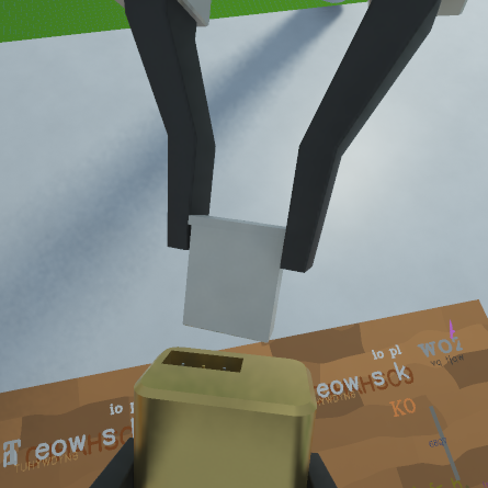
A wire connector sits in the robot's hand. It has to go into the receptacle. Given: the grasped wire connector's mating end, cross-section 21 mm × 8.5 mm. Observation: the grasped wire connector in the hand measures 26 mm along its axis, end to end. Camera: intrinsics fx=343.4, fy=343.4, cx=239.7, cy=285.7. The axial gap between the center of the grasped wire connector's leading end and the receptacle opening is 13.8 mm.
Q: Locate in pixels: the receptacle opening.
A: [203, 360]

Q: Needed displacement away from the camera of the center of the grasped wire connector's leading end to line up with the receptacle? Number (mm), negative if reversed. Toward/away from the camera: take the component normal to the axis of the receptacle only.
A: 10

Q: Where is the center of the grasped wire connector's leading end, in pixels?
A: [228, 328]

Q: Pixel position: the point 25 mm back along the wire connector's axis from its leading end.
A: [241, 226]

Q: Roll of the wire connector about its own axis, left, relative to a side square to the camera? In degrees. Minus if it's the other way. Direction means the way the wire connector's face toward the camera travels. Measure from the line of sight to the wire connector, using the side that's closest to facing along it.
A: 13

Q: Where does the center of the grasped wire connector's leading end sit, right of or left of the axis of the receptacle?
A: right

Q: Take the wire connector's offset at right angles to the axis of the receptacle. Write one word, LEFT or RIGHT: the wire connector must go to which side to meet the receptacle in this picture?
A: LEFT

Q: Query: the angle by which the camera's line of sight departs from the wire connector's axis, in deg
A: 69 deg

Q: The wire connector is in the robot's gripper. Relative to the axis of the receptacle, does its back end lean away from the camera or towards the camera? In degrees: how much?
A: towards, 2 deg

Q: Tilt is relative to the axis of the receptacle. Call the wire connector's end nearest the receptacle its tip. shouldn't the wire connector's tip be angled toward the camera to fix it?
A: yes

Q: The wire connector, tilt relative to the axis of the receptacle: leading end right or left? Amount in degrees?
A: left, 3 deg

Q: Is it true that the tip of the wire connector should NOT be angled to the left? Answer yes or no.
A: yes

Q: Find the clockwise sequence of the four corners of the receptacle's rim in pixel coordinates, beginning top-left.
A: [171, 350], [243, 358], [240, 372], [161, 363]

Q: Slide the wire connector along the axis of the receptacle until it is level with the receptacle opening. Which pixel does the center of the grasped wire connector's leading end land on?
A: [225, 379]

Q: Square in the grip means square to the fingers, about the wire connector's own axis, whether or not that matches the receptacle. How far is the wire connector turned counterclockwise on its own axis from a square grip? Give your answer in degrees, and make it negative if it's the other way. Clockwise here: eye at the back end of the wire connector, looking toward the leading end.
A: 7

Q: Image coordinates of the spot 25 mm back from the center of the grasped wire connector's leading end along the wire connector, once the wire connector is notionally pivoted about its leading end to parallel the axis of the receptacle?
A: [235, 225]

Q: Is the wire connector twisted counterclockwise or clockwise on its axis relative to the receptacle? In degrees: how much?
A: clockwise, 8 deg

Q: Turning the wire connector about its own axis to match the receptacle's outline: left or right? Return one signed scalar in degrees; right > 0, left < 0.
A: 8

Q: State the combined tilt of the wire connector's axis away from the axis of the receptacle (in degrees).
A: 4 deg
